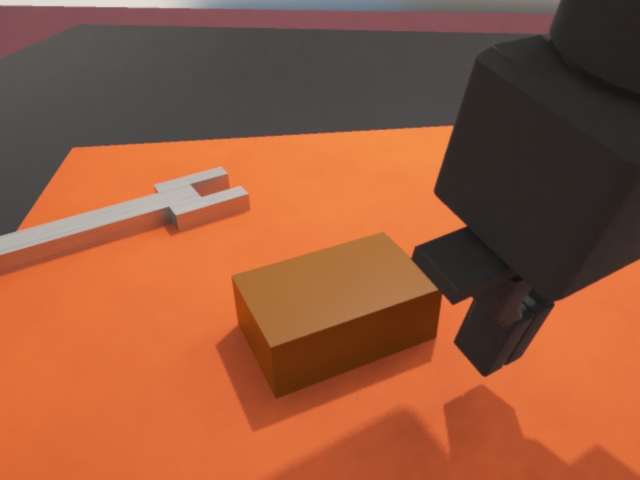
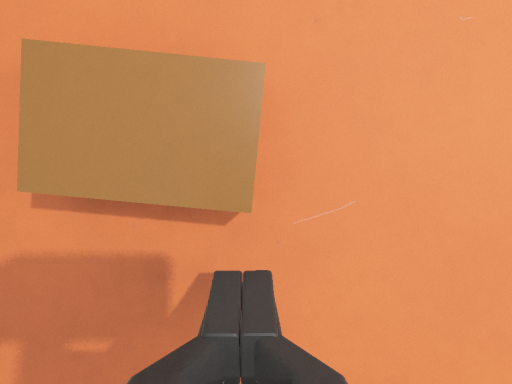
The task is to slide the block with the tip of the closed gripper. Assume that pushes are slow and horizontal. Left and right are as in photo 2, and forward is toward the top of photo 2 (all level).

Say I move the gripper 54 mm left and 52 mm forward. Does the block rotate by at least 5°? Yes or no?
Yes
